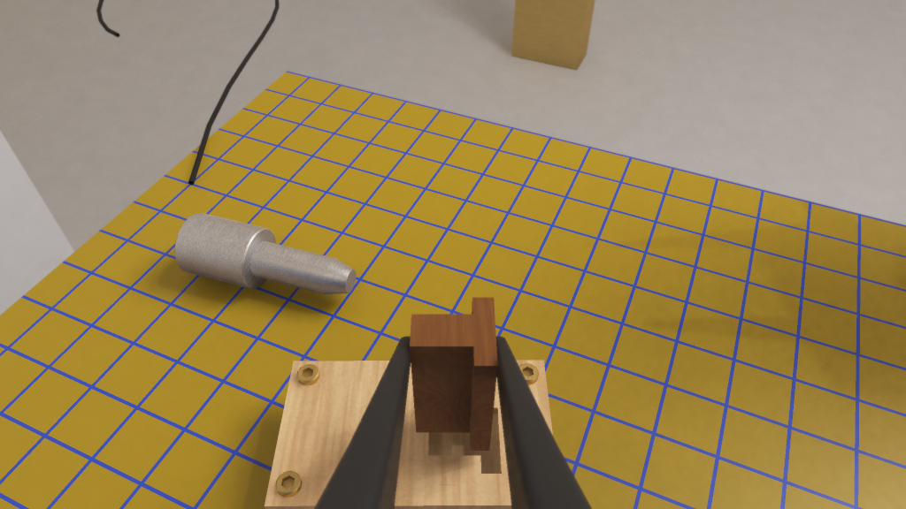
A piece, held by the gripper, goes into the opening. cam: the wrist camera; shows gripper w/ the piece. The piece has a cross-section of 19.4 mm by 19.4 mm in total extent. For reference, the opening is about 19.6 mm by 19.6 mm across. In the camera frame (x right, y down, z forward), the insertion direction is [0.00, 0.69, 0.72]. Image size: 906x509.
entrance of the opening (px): (464, 439)
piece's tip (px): (452, 417)
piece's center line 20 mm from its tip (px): (452, 376)
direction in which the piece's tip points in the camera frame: [0.00, 0.69, 0.72]
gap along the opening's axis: 6 mm
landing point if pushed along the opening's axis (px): (452, 428)

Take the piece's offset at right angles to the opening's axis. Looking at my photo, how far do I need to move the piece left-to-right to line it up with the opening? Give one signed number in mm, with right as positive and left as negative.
+3 mm

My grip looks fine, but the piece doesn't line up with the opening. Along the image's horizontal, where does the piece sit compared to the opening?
To the left of it.

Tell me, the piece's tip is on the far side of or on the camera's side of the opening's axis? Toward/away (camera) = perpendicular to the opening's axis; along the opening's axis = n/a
far side

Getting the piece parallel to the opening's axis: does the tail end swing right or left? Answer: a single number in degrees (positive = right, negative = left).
0

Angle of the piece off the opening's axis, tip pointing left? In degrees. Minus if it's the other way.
0

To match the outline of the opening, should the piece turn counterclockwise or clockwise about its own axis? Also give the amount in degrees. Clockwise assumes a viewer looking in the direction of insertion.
0°
